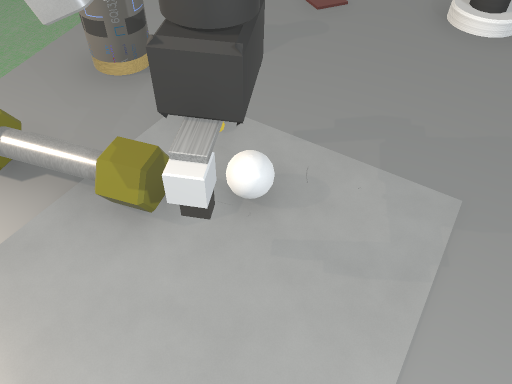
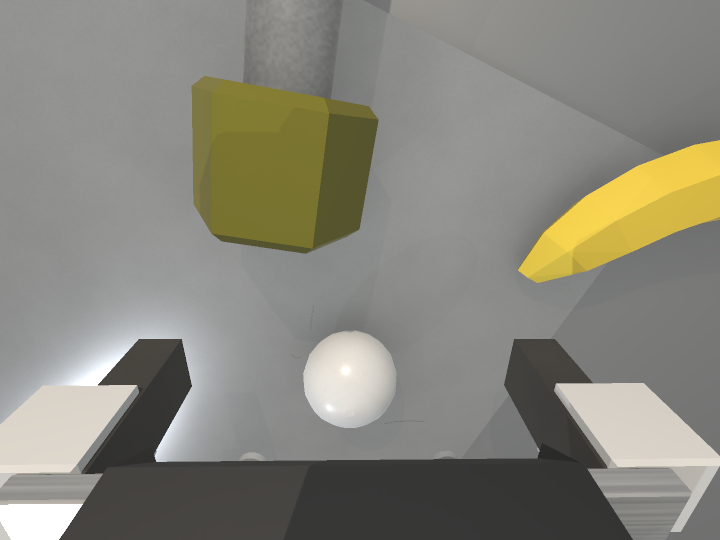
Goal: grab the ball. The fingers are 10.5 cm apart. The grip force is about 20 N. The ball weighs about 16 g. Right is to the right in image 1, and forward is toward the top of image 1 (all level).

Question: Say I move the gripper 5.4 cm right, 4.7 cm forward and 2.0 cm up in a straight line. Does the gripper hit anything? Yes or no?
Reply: No
